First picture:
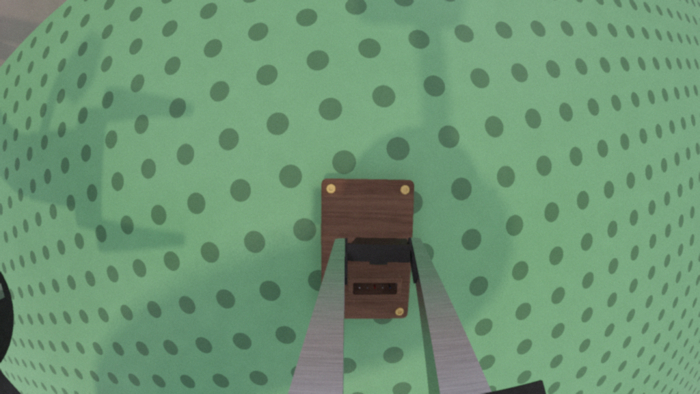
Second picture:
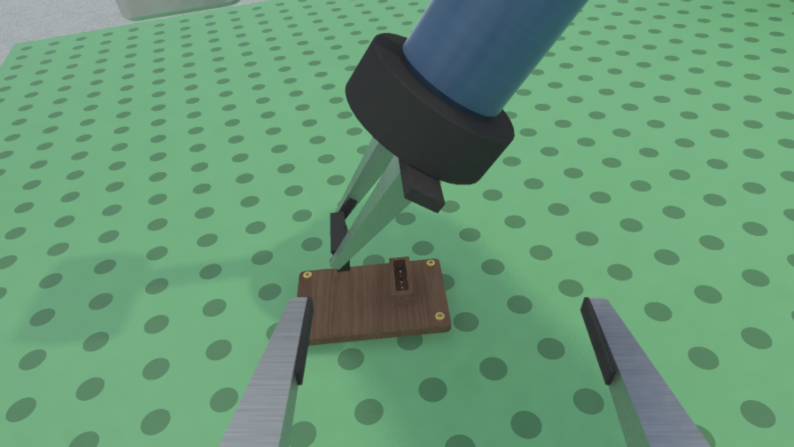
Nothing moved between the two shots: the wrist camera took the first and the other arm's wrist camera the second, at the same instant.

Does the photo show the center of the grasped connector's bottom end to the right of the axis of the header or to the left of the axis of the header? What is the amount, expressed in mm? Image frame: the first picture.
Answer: Right, 9.3 mm

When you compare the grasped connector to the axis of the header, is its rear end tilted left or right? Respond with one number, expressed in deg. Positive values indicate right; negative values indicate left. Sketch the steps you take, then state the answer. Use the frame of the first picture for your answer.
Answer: Leading end at (381, 244)
10 mm back along its center line: (379, 249)
If it were straight, that would be at (383, 250)
The difference has a component of 3.3 px left
At about 2.33 px/mm, that's 3.3 / 2.33 = 1.4 mm
Its rear end leans asin(1.4 / 10) = 8° that way, so its leading end points right
Final answer: -8

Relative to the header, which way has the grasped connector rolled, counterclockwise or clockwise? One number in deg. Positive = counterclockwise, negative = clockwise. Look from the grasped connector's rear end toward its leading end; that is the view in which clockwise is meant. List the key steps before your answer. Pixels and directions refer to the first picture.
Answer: Across its leading end, its midline runs from (355, 244) to (407, 245)
Matched to the header, that would run from (355, 243) to (407, 245)
So it's rolled about 1° counterclockwise
Final answer: +1

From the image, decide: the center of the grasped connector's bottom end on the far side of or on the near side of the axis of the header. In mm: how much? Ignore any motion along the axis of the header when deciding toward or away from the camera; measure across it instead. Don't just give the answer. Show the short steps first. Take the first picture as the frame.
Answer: The first picture: leading end at (381, 244), header at (375, 288)
The second picture: leading end at (343, 253), header at (400, 274)
Let g be the gap along the axis, d the offset away from the first picture's camera, and s the offset to the right in the first picture
s ≈ 9.3 mm
In the first picture it looks -19.1 mm out along the axis: 0.37 g + 0.93 d - 0.07 s = -19.1
In the second picture it looks 13.7 mm out along the axis: 0.71 g + 0.22 d + 0.67 s = 13.7
Solving: g = 19.0 mm, d = -27.4 mm
Final answer: Near side, 27.4 mm
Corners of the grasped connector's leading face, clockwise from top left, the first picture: (355, 237), (407, 238), (406, 252), (355, 251)
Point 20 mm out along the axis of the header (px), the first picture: (378, 303)
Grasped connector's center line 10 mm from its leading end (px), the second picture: (340, 241)
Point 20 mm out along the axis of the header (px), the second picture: (398, 247)
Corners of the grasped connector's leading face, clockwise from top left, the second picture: (336, 237), (348, 235), (350, 271), (337, 272)
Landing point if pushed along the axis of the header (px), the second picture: (348, 279)
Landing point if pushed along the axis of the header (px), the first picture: (377, 237)
